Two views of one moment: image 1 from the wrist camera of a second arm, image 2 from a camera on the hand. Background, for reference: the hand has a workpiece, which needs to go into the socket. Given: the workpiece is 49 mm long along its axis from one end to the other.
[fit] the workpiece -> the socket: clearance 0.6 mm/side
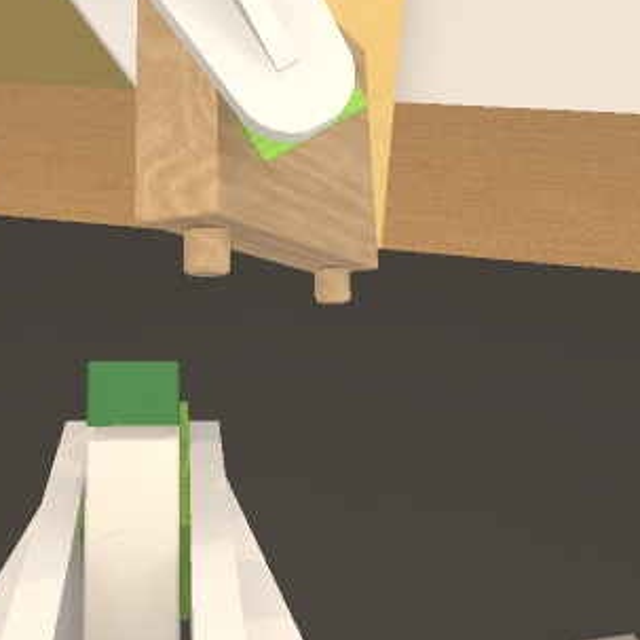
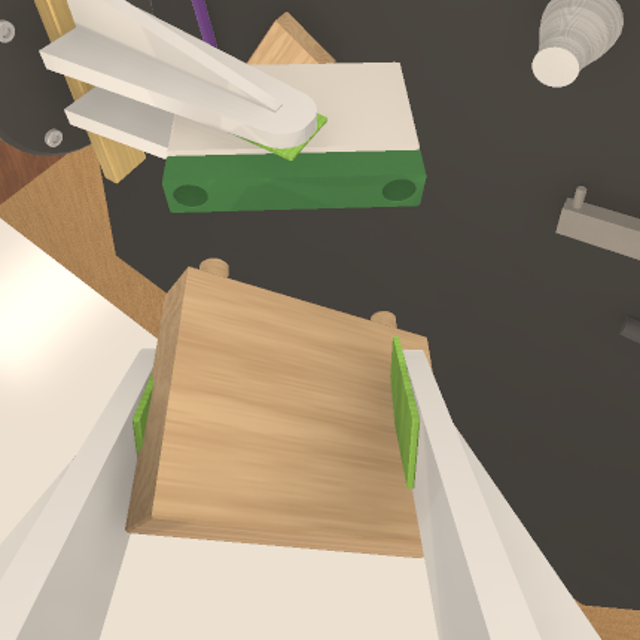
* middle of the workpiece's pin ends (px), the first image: (279, 290)
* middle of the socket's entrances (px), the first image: (143, 369)
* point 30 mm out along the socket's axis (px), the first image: (145, 174)
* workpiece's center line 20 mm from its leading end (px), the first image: (275, 164)
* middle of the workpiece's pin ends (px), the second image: (304, 292)
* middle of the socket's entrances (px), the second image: (295, 193)
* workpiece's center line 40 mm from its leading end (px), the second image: (307, 482)
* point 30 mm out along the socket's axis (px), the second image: (299, 319)
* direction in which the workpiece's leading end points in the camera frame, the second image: [-0.02, -0.76, 0.66]
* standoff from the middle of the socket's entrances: 12 mm
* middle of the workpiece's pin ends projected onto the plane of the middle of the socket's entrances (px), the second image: (303, 249)
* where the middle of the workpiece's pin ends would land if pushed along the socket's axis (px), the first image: (282, 369)
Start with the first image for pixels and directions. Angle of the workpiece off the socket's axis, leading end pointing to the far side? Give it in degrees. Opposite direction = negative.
1
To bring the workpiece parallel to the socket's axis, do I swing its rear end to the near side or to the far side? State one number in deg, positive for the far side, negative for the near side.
1
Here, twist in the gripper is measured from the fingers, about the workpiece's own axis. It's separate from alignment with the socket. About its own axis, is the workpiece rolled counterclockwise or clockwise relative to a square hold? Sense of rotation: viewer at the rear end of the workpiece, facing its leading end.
clockwise
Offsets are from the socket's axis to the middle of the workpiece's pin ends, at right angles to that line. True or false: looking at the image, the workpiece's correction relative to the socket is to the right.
False
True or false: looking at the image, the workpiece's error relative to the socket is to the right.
True
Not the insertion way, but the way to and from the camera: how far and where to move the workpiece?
2 mm closer to the camera
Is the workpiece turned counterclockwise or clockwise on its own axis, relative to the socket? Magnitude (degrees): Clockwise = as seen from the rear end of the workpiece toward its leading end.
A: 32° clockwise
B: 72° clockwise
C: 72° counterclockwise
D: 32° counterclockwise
A
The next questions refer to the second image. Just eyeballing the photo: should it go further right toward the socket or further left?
It should go further left.
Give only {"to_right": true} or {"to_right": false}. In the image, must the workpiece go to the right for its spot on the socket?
{"to_right": false}
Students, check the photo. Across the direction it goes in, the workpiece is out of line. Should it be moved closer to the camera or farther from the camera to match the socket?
Closer
